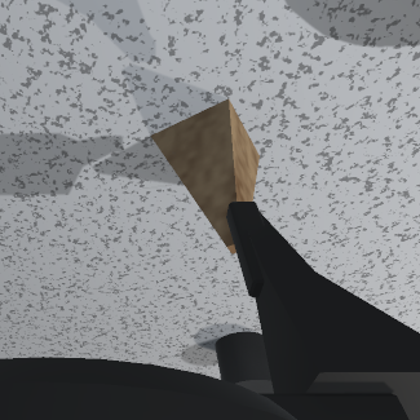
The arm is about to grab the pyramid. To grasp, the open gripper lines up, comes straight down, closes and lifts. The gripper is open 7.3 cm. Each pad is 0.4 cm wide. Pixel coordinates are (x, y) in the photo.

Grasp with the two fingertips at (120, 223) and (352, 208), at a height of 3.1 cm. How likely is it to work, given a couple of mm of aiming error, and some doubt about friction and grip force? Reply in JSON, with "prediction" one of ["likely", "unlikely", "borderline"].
{"prediction": "borderline"}
